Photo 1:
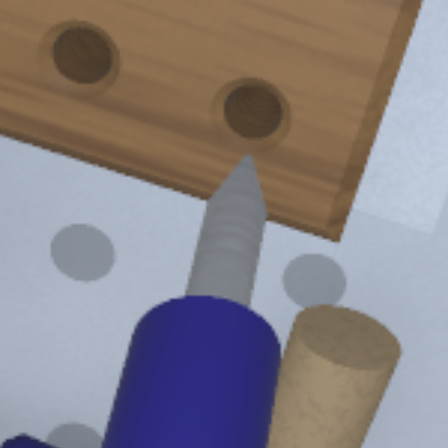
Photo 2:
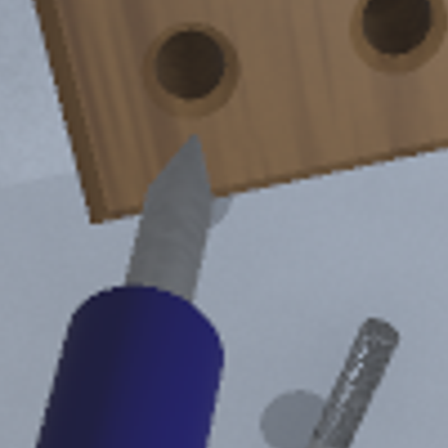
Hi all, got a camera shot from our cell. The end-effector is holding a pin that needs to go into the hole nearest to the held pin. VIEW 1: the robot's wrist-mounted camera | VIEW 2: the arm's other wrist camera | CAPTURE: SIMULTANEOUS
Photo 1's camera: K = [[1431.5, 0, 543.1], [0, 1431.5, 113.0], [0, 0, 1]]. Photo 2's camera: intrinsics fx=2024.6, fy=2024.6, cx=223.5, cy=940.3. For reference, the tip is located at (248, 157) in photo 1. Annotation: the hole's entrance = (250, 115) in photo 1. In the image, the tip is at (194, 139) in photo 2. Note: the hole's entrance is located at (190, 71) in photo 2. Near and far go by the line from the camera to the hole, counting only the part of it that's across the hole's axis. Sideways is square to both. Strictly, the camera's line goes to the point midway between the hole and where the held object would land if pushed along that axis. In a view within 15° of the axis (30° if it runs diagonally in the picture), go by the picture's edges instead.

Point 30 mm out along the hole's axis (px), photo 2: (213, 254)
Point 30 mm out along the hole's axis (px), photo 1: (183, 246)
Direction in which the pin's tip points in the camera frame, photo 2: [0.14, -0.83, 0.54]
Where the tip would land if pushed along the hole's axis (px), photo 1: (264, 125)
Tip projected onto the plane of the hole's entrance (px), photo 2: (188, 90)
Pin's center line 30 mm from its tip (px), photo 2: (135, 389)
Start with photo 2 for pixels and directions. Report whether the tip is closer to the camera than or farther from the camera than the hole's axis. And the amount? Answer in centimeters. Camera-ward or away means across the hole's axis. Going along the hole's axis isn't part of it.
Farther, 0.2 cm
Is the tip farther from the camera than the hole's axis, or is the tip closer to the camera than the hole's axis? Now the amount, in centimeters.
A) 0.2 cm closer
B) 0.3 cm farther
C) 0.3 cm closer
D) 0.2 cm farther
D
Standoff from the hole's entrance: 0.9 cm
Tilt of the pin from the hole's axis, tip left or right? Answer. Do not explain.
Right
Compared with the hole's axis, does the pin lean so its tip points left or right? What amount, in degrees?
Right, 12.7°
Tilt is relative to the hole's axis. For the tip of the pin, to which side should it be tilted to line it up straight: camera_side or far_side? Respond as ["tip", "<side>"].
["tip", "far_side"]
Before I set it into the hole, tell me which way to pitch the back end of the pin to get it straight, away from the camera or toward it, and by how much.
Toward the camera by 7.8°
